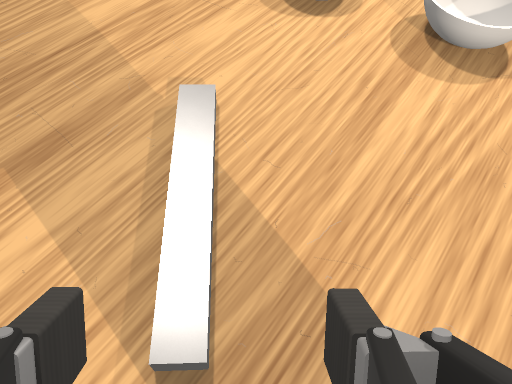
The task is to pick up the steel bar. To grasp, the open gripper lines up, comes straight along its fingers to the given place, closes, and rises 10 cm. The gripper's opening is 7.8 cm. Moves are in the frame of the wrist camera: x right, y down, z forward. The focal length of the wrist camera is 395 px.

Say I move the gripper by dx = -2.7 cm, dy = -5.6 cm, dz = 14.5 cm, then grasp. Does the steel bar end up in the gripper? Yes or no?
Yes

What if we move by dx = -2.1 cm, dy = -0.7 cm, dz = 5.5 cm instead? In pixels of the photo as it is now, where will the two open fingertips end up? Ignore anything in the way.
(92, 269) and (261, 270)

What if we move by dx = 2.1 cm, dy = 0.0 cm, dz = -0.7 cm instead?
(143, 334) and (395, 333)

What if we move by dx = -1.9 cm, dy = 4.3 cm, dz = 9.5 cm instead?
(123, 345) and (262, 345)

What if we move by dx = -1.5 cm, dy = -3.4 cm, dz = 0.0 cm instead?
(37, 220) and (278, 223)
